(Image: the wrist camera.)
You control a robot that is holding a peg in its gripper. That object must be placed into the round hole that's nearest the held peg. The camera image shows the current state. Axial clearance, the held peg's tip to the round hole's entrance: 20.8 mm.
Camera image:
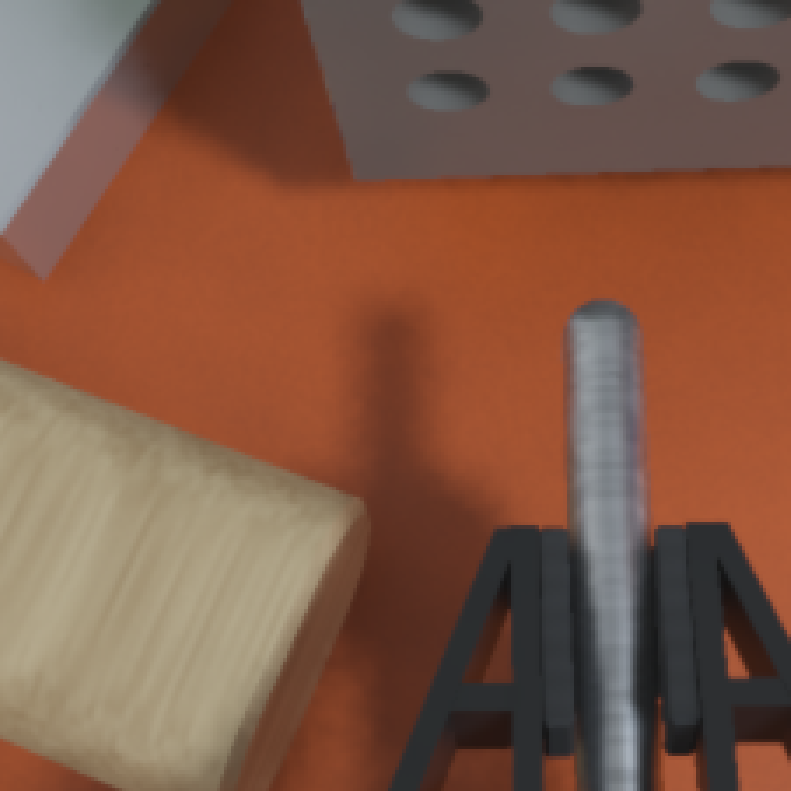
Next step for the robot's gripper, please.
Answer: It's lined up and straight, so guide it straight in.
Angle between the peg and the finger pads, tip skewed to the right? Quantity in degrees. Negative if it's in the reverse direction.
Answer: 0.0
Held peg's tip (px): (601, 301)
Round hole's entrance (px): (592, 86)
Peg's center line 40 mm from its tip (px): (619, 771)
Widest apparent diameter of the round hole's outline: 83 px
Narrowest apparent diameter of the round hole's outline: 39 px
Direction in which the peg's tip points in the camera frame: [-0.01, -0.96, 0.27]
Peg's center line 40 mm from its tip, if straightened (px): (619, 771)
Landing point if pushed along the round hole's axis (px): (593, 86)
